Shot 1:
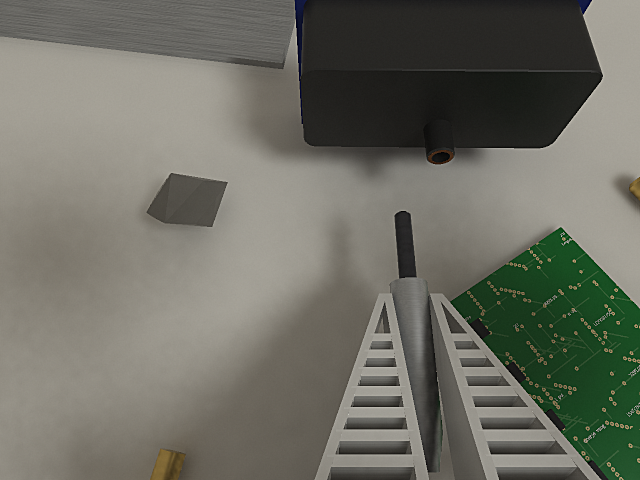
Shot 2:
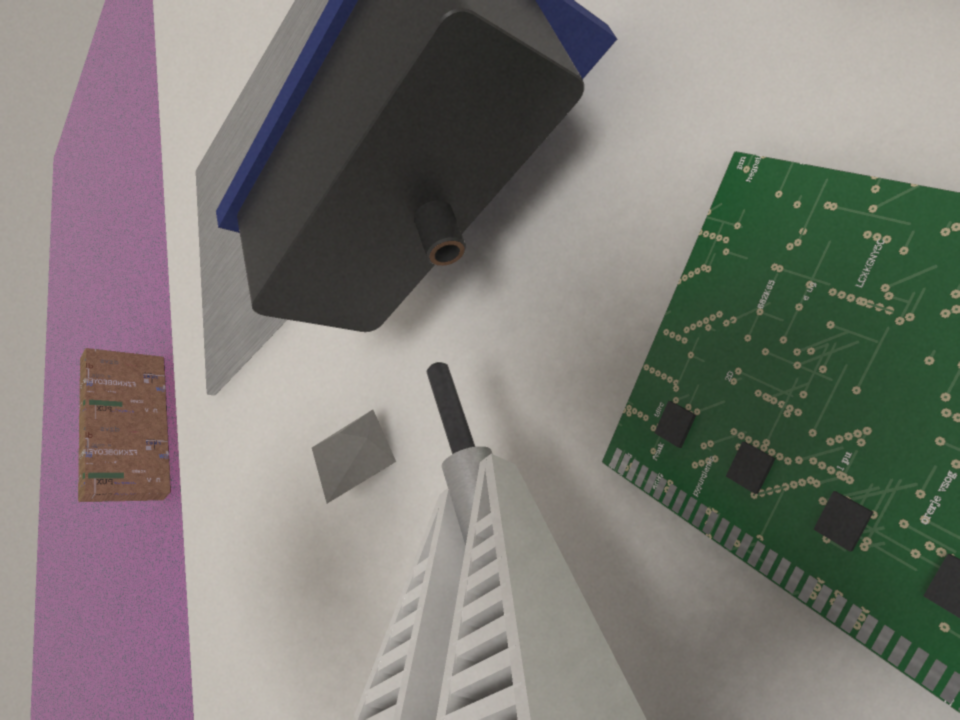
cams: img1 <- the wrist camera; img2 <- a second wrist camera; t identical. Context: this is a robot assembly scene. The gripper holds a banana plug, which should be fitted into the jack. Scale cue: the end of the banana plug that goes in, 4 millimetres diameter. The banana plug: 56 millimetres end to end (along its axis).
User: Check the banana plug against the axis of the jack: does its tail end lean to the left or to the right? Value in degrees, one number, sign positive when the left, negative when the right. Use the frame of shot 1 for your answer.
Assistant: -1
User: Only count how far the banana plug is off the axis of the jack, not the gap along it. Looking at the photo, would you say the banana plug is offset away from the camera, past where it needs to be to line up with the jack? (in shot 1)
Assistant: No
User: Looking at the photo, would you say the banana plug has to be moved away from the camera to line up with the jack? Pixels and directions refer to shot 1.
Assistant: Yes
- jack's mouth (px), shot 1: [440, 157]
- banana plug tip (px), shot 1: [402, 213]
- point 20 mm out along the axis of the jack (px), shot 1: [449, 226]
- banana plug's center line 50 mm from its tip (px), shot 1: [421, 437]
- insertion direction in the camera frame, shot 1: [0.01, -0.91, 0.42]
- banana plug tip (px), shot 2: [436, 366]
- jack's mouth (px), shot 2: [447, 253]
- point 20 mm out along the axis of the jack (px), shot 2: [480, 346]
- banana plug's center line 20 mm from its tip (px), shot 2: [470, 470]
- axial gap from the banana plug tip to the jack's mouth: 16.7 mm
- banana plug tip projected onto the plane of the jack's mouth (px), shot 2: [412, 291]
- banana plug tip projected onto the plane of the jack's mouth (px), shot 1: [398, 156]
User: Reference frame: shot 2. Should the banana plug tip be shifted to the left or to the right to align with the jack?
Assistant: right
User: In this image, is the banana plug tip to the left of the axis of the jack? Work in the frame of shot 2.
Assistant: yes
